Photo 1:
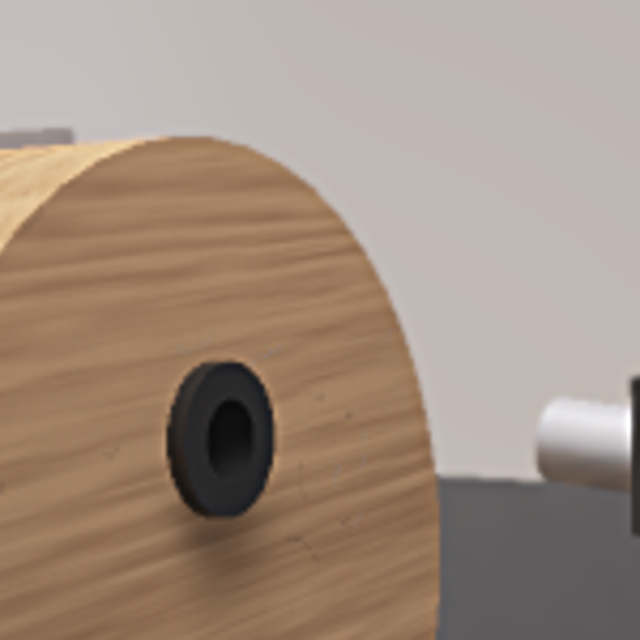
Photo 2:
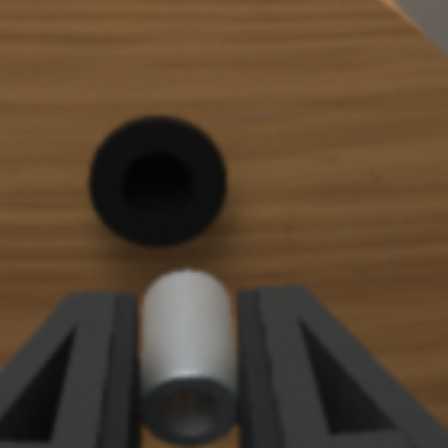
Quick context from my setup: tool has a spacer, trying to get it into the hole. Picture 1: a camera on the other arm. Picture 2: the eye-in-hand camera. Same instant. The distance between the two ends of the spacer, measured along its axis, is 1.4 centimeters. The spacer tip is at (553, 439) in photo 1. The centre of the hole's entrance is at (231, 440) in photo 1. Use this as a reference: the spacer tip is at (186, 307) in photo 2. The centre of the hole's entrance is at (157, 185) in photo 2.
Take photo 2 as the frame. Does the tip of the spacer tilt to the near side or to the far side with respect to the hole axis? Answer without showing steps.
near side
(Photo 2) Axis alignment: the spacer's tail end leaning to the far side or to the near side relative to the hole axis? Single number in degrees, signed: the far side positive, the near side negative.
6
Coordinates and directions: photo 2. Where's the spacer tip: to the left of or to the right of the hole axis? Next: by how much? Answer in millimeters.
right, 2.6 mm
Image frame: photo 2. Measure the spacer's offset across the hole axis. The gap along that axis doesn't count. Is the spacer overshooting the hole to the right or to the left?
right
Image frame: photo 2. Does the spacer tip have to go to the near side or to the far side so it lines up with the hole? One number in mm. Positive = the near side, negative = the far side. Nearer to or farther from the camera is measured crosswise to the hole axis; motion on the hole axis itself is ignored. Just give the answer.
-0.5
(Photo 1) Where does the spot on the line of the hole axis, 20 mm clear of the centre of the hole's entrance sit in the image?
(420, 446)
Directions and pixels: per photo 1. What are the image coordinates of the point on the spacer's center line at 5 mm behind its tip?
(609, 447)
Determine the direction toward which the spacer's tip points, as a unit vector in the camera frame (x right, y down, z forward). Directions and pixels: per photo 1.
[-0.81, -0.21, 0.54]
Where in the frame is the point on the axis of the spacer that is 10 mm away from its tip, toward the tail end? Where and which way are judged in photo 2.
(188, 376)
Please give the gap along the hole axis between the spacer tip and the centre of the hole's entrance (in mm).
31.3 mm
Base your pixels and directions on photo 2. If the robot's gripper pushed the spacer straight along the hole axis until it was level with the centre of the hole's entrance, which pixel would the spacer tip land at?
(183, 180)
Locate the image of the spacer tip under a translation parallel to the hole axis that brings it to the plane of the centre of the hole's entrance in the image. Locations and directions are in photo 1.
(247, 431)
